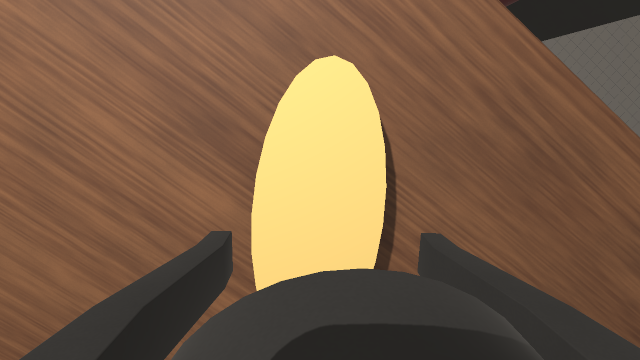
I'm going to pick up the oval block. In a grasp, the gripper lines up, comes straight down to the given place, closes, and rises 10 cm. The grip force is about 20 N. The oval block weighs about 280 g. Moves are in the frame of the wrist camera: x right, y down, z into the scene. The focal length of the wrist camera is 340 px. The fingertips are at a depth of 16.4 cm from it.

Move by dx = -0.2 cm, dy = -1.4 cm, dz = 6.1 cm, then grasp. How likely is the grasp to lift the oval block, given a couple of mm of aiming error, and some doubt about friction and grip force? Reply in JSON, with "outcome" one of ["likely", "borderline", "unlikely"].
{"outcome": "borderline"}

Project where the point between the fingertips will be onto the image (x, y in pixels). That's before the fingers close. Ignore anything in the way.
[322, 212]

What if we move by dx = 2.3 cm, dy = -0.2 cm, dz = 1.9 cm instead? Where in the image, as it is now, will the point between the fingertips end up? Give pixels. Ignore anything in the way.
[369, 240]

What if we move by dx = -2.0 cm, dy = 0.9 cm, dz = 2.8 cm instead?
[290, 257]

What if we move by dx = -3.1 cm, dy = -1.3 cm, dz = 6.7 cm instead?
[278, 211]
